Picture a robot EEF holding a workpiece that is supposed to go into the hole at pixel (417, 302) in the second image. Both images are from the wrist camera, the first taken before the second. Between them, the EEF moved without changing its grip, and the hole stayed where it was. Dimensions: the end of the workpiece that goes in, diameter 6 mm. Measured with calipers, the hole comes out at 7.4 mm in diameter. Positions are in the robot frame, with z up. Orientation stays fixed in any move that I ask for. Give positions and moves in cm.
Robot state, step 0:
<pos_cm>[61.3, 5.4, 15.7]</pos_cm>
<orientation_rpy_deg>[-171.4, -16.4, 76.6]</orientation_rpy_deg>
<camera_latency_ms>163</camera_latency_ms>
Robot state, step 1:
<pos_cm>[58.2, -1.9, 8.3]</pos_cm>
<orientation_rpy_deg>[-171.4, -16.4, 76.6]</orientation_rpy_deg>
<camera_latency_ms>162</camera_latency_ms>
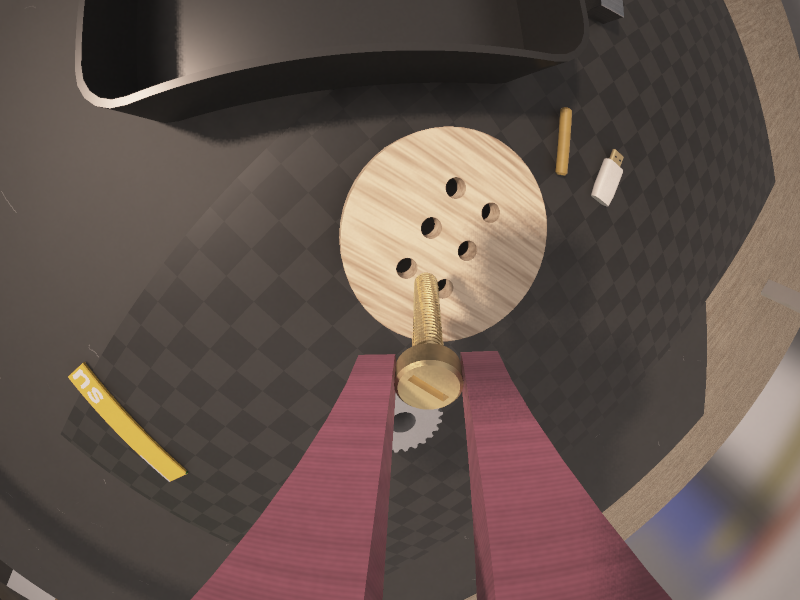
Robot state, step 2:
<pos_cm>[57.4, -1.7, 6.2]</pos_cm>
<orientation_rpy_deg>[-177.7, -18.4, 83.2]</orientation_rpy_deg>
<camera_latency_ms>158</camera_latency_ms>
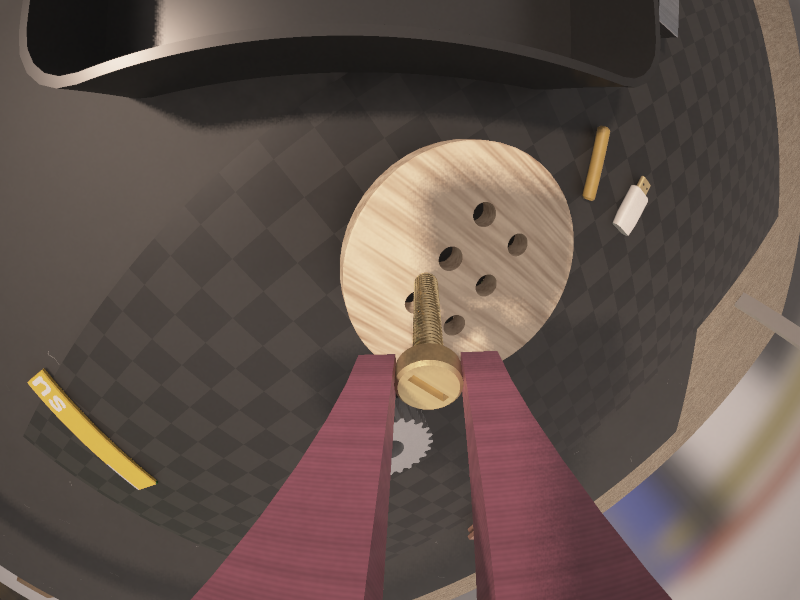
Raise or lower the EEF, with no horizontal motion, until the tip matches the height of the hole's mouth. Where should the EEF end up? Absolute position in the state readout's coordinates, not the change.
[57.4, -1.7, 5.1]
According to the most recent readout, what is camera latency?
158 ms
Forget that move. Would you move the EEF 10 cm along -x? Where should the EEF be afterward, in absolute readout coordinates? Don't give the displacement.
[47.4, -1.7, 6.2]
